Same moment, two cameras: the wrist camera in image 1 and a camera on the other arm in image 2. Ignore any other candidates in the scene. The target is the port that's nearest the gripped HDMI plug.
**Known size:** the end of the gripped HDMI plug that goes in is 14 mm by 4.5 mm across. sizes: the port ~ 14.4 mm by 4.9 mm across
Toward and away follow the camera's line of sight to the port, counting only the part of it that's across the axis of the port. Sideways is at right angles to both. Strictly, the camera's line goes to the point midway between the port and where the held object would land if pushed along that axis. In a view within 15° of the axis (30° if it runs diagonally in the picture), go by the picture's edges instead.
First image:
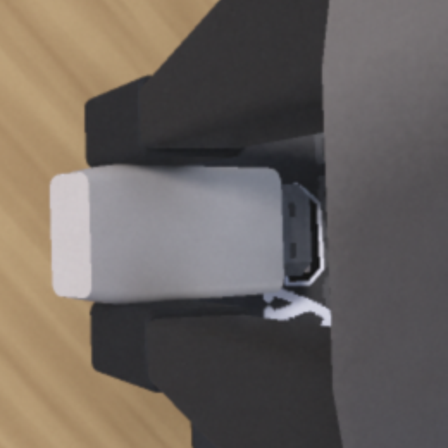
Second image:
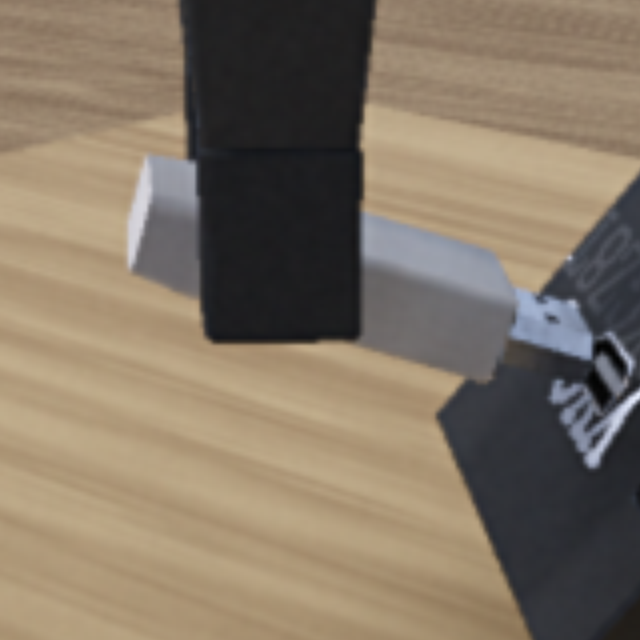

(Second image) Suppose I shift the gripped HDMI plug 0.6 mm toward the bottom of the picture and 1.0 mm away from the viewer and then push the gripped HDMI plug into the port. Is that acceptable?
Not yet. That move goes the wrong way. Swing the gripped HDMI plug's tail end 22 deg toward the top of the picture and 3 deg toward the viewer, pivoting on its leading end. Shift the gripped HDMI plug 0.6 mm toward the bottom of the picture and 1.0 mm toward the viewer. Then push it straight in.
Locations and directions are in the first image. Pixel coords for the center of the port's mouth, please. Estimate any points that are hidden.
(302, 236)
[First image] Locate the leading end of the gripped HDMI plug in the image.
(298, 229)
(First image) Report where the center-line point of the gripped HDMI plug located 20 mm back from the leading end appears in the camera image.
(205, 232)
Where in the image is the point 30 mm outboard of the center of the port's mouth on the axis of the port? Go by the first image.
(237, 240)
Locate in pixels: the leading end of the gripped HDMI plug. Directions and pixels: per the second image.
(578, 342)
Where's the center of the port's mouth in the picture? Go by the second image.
(603, 370)
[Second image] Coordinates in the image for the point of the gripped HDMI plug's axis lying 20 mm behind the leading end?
(387, 285)
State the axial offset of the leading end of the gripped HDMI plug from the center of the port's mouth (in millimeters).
3.5 mm
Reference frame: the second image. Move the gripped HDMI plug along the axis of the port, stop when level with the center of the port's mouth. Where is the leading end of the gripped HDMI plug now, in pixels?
(603, 363)
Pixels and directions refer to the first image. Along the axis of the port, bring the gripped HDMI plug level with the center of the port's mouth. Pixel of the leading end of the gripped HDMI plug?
(304, 229)
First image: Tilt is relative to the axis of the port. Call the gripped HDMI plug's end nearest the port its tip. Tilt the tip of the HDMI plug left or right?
Left
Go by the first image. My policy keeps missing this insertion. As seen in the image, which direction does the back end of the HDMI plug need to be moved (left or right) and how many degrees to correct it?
Right, 22 degrees
